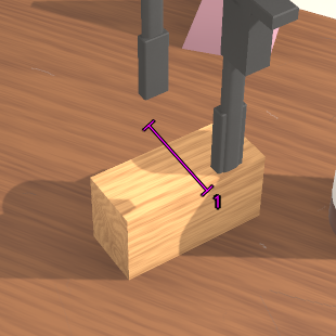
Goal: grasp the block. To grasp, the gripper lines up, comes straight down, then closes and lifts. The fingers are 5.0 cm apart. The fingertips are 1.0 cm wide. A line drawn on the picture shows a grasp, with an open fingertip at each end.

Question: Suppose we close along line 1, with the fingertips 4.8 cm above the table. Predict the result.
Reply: The fingers miss it, and close on air.
